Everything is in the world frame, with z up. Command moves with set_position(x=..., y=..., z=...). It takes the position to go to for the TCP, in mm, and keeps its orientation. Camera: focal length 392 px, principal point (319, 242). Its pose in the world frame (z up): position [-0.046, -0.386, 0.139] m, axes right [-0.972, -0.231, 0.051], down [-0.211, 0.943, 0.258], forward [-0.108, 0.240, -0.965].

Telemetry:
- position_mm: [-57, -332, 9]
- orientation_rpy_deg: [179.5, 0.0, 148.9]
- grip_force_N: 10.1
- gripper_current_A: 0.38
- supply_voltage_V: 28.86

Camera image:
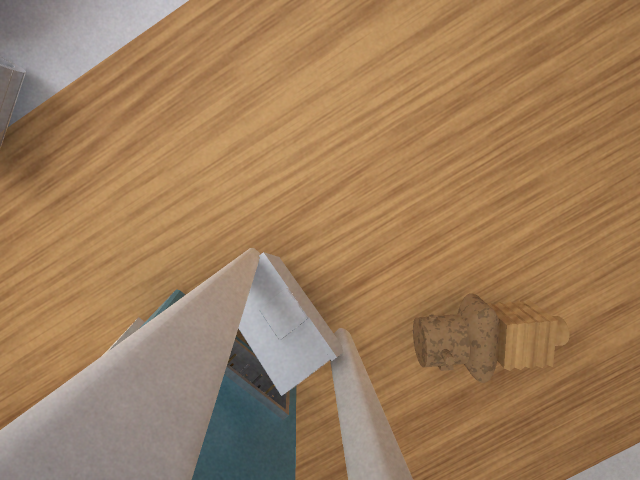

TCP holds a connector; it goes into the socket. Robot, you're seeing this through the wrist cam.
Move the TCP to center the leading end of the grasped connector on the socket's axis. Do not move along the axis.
set_position(x=-59, y=-331, z=10)
